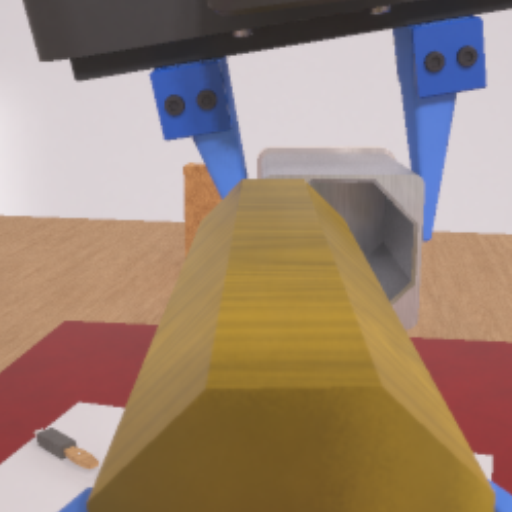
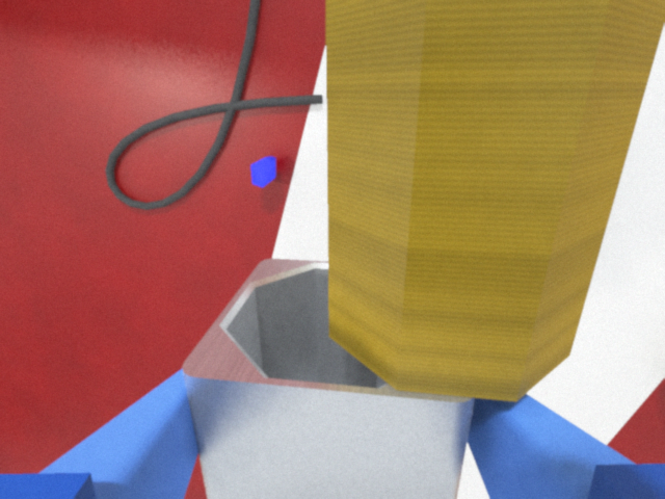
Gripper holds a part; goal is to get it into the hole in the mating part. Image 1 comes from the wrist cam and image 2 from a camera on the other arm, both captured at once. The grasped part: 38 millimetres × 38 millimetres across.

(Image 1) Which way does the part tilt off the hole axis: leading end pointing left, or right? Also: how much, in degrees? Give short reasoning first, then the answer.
Leading end at [273, 249]
50 mm back along its center line: [276, 305]
If it were straight, that would be at [276, 305]
The difference has a component of 0.0 px left
At about 4.91 px/mm, that's 0.0 / 4.91 = 0.0 mm
Its tail end leans asin(0.0 / 50) = 0° that way
Final answer: 0 degrees
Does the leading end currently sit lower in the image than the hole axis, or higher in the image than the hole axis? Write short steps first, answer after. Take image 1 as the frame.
Leading end at [273, 249], hole at [342, 254]
Gap along the axis ≈ 0.1 mm
Pushed straight in, it lands at [273, 249]
Its miss has a component of 6.1 px up in the image
Scale that way ≈ 3.63 px/mm
Offset = 6.1 / 3.63 = 1.7 mm
Final answer: higher
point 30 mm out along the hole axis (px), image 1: [355, 284]
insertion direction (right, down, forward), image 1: [-0.05, -0.26, 0.96]
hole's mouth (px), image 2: [338, 308]
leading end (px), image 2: [439, 319]
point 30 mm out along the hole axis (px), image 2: [338, 147]
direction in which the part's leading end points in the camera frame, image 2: [0.00, 0.92, 0.38]
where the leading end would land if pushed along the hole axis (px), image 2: [438, 320]
